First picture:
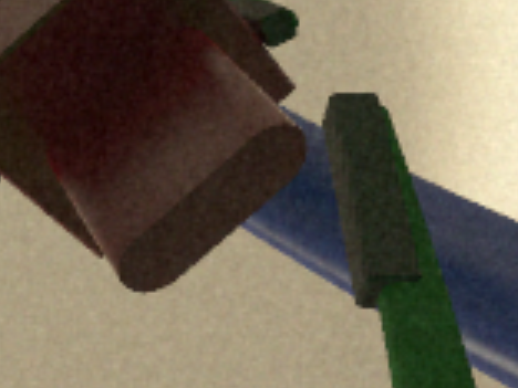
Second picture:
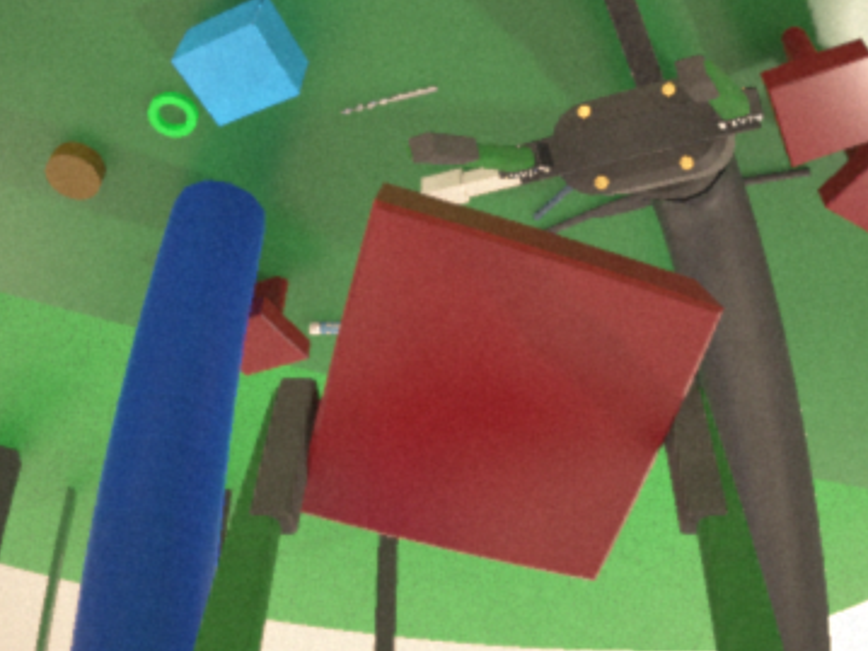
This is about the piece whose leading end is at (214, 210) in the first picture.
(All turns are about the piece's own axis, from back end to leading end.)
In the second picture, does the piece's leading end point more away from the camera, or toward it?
away
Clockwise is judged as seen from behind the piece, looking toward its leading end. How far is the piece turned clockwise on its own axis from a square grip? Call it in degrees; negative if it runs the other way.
+18
